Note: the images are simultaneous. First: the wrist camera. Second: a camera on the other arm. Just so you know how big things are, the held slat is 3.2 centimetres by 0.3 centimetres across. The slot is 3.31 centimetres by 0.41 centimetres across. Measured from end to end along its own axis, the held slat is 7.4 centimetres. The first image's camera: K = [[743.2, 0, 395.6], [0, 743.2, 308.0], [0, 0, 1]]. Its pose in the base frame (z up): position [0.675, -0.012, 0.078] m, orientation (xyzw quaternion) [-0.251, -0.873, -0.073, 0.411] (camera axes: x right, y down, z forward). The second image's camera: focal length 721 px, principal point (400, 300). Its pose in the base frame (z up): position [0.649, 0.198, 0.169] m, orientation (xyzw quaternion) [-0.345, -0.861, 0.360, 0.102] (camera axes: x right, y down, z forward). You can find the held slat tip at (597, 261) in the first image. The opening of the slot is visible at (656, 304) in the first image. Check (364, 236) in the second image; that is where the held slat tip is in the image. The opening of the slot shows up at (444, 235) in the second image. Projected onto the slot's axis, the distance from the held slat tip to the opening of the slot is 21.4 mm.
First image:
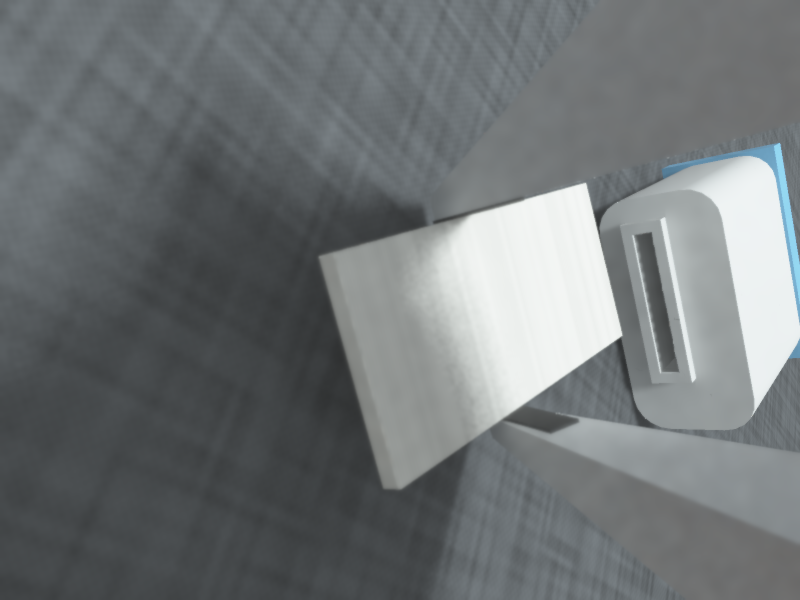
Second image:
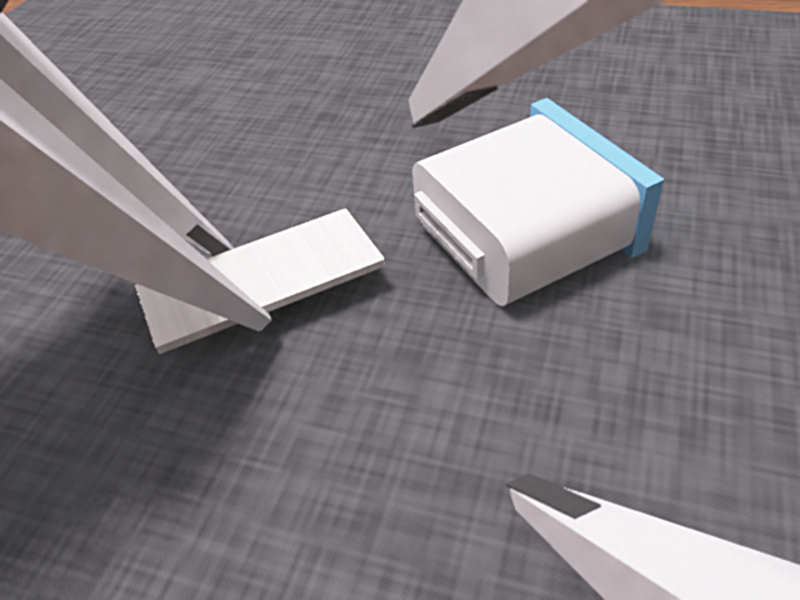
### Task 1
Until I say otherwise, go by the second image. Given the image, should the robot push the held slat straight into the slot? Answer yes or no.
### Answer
No. Tilt the held slat's back end 2° down in the image and 2° toward the camera, pivoting on its leading end. Roll it 3° clockwise, as seen from its back end. Shift the held slat 0.0102 m down in the image and 0.0125 m toward the camera. Then push it straight in.
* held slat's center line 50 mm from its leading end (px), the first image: (463, 324)
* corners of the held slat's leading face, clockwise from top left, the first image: (572, 186), (586, 182), (622, 335), (609, 336)
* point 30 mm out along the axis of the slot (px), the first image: (603, 348)
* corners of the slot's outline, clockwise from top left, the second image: (418, 204), (472, 259), (472, 268), (419, 213)
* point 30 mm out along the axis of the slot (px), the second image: (363, 270)
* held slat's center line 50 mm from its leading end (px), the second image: (222, 289)
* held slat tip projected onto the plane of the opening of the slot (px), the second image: (419, 212)
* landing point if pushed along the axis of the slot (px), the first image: (636, 237)
